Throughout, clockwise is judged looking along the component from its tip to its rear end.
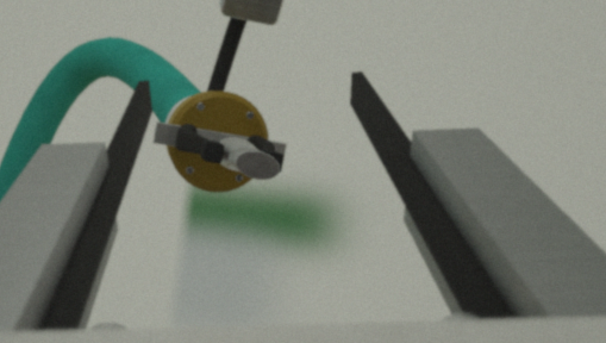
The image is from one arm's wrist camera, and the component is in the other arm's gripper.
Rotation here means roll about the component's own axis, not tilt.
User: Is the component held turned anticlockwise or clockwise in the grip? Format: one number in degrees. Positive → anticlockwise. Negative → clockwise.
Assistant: -4.9
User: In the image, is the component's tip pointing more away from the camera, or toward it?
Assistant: Toward
